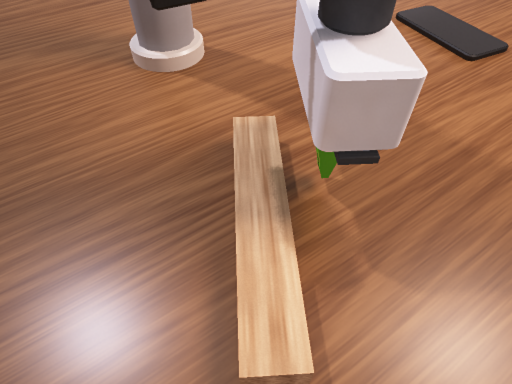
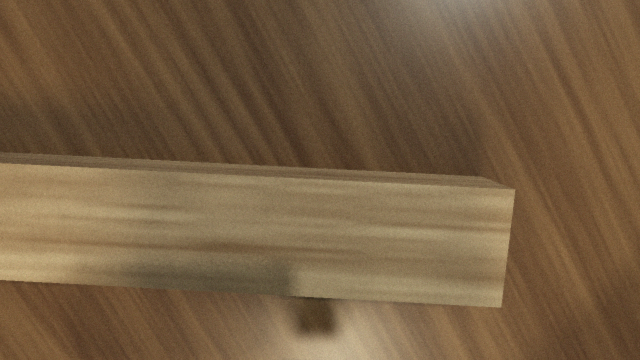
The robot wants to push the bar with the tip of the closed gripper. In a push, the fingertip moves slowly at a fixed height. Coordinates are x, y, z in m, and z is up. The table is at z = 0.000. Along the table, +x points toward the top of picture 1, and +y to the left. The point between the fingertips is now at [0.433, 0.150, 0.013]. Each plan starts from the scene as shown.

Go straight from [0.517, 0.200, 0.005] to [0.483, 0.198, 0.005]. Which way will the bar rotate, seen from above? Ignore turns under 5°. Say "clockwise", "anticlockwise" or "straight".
straight

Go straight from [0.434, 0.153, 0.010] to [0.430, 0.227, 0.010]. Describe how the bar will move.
It slides, and turns counterclockwise by about 25° (seen from above).

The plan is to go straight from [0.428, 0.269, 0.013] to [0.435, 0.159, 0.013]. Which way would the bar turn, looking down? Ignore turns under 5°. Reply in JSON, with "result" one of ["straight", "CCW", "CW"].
{"result": "CW"}

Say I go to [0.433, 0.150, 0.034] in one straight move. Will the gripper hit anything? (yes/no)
no

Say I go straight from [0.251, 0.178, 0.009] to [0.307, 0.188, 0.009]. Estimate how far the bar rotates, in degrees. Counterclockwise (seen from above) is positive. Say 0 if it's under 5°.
0

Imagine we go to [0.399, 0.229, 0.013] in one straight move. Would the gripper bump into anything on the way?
Yes

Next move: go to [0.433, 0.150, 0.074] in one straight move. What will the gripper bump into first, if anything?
Nothing

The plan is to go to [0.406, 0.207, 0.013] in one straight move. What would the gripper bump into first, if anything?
The bar

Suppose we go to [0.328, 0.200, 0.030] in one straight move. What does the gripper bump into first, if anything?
The bar

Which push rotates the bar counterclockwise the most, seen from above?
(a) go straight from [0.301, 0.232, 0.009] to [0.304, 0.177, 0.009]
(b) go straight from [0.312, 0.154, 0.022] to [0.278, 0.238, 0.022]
(a)
